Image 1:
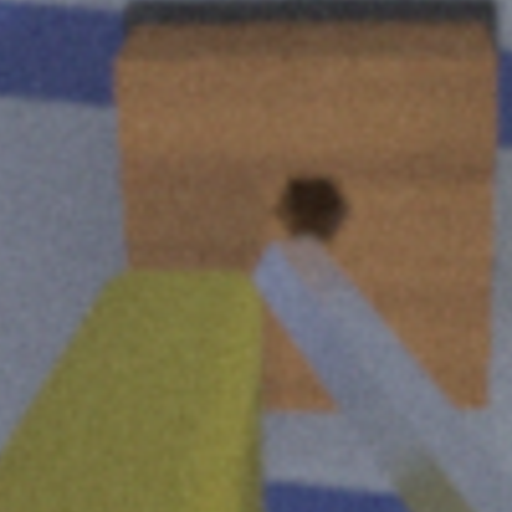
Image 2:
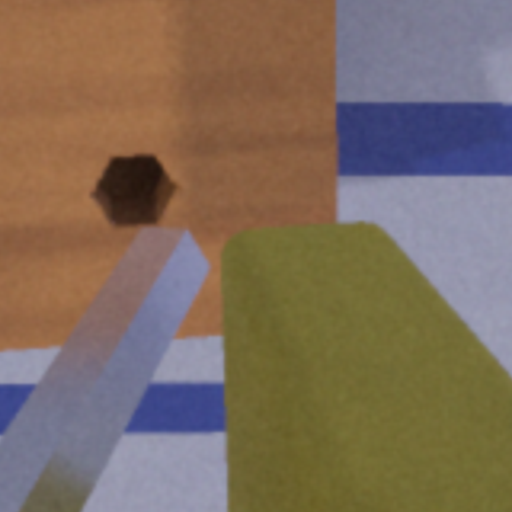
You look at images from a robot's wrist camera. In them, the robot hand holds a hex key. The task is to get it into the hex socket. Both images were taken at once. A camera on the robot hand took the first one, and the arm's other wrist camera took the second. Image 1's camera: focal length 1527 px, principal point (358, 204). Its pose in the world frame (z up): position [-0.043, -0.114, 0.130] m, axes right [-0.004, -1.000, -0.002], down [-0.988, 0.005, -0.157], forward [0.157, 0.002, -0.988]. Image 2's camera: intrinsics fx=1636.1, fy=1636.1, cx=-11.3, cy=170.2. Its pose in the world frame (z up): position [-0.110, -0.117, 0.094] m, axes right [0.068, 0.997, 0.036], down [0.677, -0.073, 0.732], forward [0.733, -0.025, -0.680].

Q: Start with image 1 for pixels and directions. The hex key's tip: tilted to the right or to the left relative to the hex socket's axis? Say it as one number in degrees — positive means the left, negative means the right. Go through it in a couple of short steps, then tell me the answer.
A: Tip at (291, 271)
30 mm back along its center line: (462, 501)
If it were straight, that would be at (265, 502)
The difference has a component of 197.9 px to the right
At about 20.97 px/mm, that's 197.9 / 20.97 = 9.4 mm
Its tail end leans asin(9.4 / 30) = 18° that way, so its tip points to the left
Answer: +18
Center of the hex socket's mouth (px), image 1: (311, 210)
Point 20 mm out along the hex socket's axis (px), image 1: (301, 317)
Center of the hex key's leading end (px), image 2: (167, 262)
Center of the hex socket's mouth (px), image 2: (135, 191)
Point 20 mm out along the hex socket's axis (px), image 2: (164, 312)
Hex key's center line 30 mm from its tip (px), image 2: (23, 504)
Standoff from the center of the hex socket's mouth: 12.6 mm
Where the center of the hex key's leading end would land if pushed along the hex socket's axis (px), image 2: (148, 192)
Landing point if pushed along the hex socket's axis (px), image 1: (298, 209)
